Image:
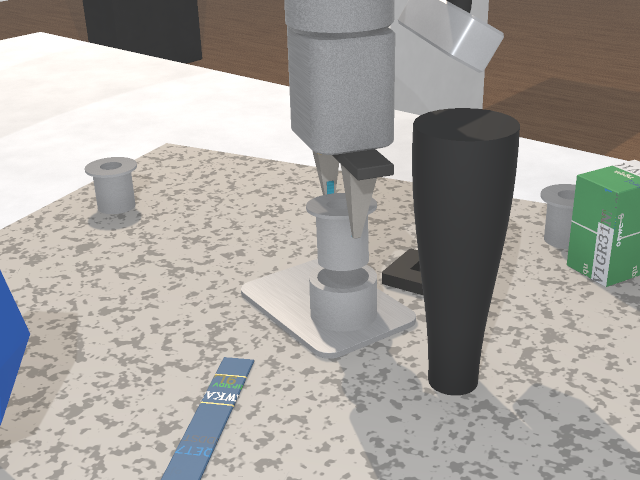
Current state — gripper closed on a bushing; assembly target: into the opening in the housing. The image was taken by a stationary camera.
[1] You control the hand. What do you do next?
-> Tilt the bushing's tail end 4° to the near side, pivoting on its leading end. Move the bushing 5.4 mm to the far side. Then guide it straight in.
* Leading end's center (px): (343, 260)
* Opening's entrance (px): (343, 276)
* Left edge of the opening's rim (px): (317, 276)
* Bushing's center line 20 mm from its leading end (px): (342, 227)
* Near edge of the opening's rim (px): (343, 288)
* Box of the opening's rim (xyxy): [317, 264, 368, 288]
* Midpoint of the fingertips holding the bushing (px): (342, 222)
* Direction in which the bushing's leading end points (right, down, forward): [0.04, 0.93, 0.37]
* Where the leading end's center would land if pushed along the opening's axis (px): (343, 280)
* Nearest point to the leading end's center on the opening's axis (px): (342, 256)
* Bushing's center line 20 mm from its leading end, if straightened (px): (342, 228)
